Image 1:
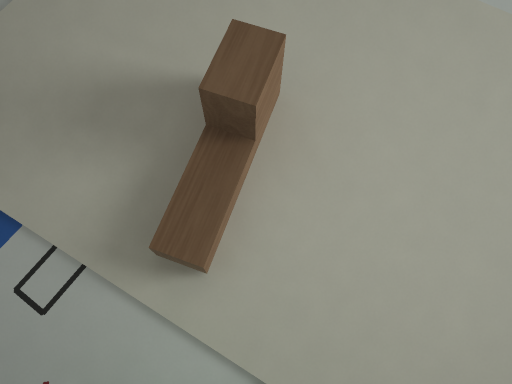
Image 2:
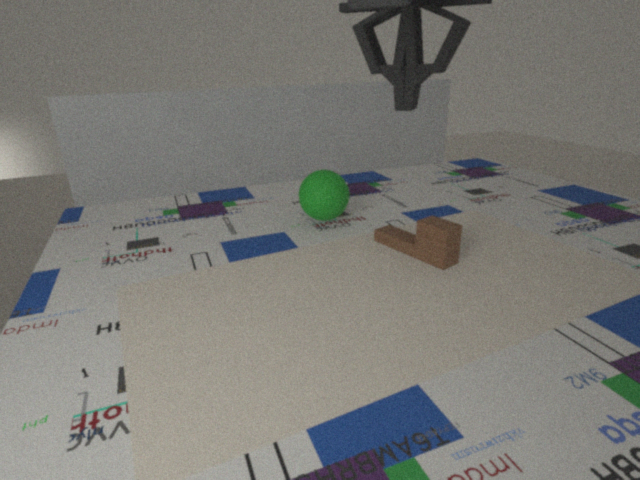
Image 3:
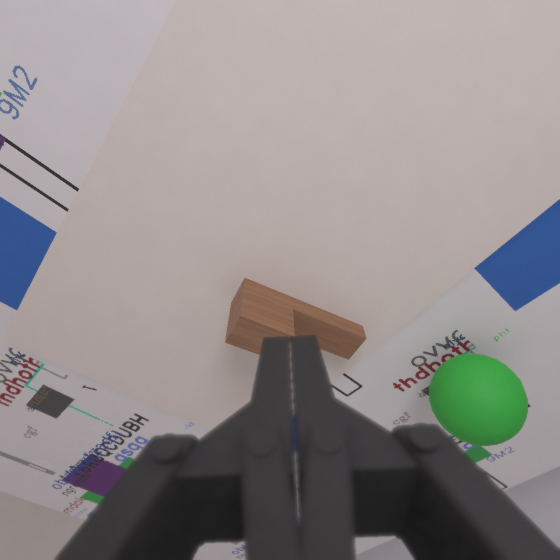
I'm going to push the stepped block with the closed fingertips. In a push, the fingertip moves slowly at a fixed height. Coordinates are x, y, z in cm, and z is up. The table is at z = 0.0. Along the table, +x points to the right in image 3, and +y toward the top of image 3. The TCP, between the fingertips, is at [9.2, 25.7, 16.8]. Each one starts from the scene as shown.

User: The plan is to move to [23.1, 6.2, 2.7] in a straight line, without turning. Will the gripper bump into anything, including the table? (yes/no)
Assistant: yes

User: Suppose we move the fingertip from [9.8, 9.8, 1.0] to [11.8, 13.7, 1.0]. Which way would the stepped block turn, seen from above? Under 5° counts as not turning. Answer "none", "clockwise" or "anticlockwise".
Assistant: anticlockwise

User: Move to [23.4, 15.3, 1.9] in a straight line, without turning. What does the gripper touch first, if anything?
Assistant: Nothing

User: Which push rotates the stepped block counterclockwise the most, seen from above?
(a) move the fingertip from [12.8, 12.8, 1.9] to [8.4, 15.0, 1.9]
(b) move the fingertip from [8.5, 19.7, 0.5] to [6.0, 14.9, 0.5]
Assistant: (b)

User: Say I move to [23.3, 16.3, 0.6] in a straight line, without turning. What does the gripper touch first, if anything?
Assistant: Nothing

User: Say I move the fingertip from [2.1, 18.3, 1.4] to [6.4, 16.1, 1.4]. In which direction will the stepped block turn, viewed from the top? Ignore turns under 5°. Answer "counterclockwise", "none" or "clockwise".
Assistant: none

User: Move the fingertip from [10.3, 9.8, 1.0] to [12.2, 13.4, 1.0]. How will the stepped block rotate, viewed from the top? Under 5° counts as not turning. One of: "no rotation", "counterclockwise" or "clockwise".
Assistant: counterclockwise

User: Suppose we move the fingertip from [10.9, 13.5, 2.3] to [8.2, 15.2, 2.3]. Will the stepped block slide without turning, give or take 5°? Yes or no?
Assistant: Yes
